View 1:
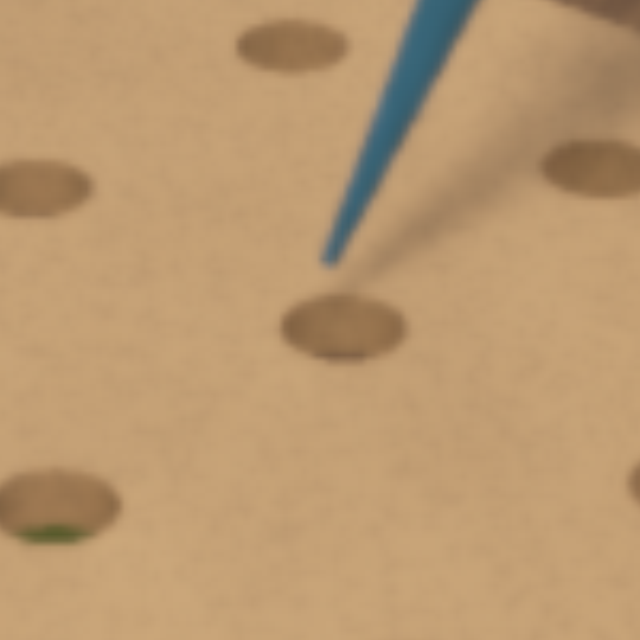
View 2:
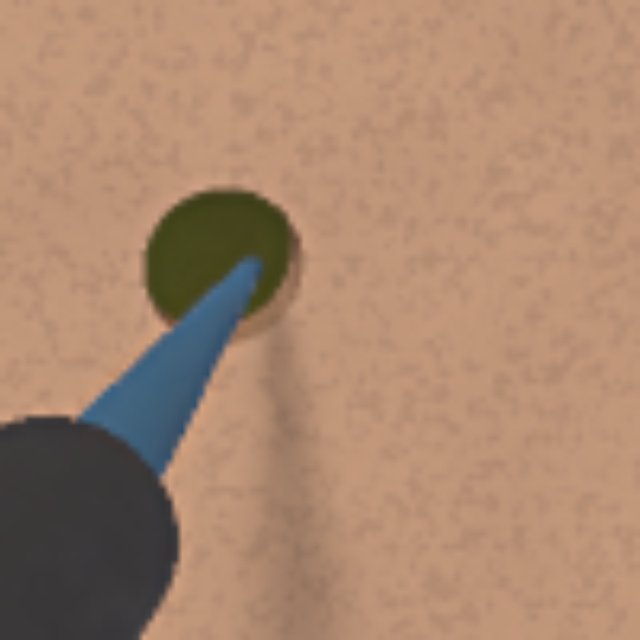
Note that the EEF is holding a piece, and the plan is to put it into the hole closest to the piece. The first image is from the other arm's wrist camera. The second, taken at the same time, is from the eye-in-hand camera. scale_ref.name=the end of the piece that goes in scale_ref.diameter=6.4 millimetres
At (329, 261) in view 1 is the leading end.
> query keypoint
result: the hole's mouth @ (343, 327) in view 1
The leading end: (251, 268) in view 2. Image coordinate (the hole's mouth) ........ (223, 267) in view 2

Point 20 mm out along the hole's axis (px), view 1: (357, 78)
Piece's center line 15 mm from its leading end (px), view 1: (403, 97)
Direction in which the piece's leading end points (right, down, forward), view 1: [-0.22, 0.61, 0.76]
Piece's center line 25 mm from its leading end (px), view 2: (155, 399)
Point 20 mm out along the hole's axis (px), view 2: (271, 341)
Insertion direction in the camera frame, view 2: [0.03, -0.31, 0.95]
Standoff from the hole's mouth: 6 mm
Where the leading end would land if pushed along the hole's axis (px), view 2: (238, 249)
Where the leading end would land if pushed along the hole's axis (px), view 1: (325, 329)
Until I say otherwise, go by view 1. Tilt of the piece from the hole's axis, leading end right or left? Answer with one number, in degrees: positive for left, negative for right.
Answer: 17
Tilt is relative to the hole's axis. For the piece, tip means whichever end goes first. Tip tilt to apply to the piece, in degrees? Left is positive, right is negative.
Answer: -17°
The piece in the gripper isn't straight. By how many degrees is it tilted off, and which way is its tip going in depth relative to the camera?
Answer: 8°, tip away from the camera
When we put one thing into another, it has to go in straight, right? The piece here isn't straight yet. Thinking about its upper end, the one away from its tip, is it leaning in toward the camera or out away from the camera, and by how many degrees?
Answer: In toward the camera, 8 degrees.
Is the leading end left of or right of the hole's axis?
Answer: Left
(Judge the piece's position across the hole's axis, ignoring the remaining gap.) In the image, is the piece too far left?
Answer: Yes
